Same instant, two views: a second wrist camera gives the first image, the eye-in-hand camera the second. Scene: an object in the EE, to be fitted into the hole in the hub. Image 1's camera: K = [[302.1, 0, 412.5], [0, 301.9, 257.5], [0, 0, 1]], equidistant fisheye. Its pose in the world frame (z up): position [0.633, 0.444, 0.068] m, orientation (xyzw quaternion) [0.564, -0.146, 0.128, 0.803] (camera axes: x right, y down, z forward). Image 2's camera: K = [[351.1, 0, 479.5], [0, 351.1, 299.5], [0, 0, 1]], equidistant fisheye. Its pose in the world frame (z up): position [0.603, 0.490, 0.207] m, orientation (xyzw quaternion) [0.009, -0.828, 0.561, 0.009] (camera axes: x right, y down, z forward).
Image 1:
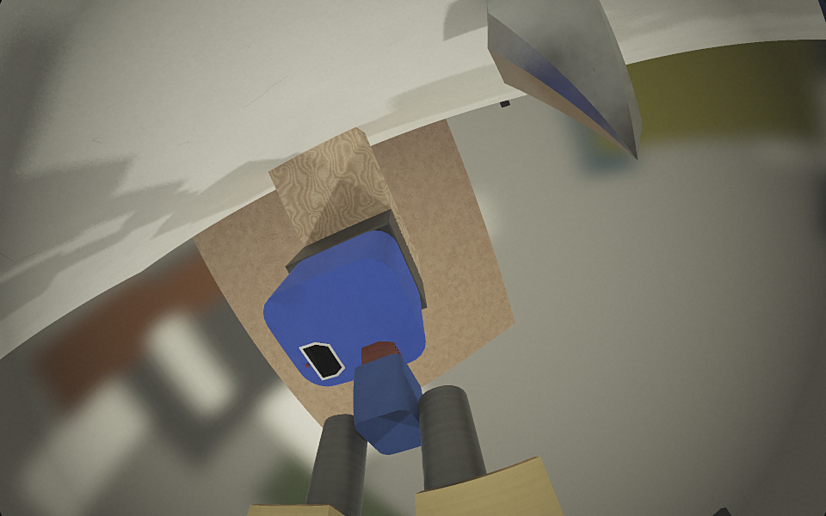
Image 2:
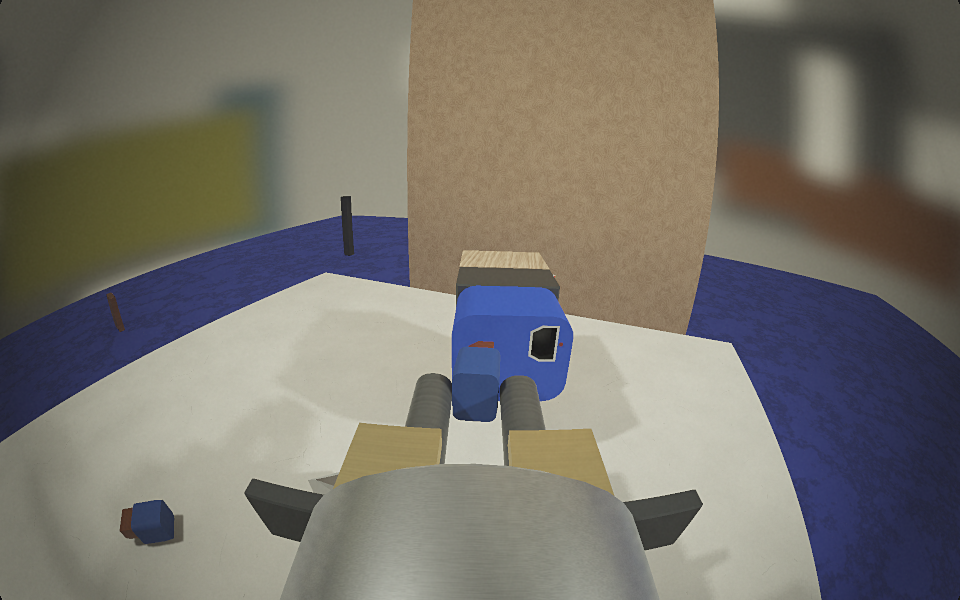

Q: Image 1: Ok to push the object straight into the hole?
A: Not yet. Swing the object's back end 6.1° left and 2.2° towards the camera, pivoting on its tip. Shift the object 23.0 mm left and 18.4 mm away from the camera. Then push it straight in.
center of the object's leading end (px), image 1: (386, 358)
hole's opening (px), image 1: (323, 360)
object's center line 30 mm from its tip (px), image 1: (393, 427)
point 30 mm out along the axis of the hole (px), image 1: (306, 413)
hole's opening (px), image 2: (543, 344)
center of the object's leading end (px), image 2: (480, 358)
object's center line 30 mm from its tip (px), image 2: (475, 394)
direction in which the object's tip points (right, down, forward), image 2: [0.06, -0.28, 0.96]
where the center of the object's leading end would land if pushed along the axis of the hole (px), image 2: (480, 344)
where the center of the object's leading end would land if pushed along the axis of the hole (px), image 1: (387, 338)
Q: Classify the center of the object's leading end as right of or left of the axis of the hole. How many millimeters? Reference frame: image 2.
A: left, 29.0 mm
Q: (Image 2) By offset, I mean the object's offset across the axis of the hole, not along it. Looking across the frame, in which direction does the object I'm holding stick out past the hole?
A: To the left.
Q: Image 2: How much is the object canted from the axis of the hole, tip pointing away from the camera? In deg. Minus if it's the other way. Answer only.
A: 6.0
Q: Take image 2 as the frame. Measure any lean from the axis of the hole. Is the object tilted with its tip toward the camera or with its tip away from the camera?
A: It's tilted 6.0° with its tip away from the camera.
